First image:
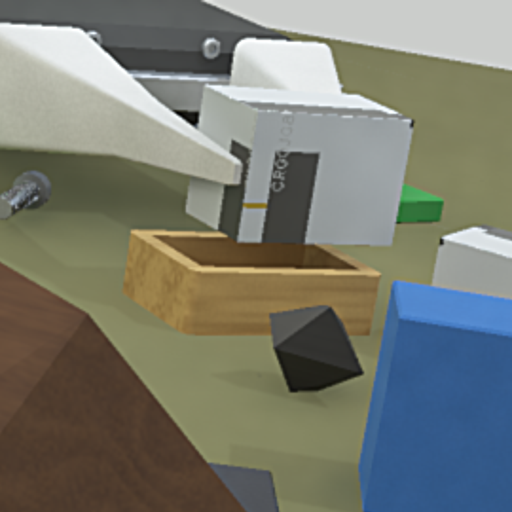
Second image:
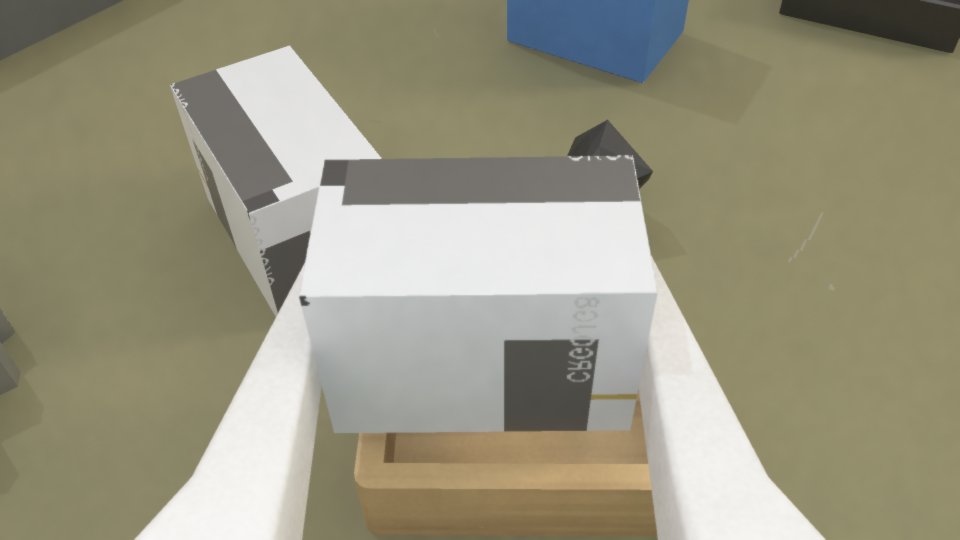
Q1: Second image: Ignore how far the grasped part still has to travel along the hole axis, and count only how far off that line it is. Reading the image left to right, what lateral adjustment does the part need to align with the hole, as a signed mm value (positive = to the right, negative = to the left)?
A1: +7 mm
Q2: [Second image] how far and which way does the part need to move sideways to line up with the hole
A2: 7 mm right
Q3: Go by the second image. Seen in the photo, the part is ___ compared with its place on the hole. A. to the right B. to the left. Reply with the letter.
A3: B
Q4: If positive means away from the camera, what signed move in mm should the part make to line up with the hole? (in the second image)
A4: -1 mm
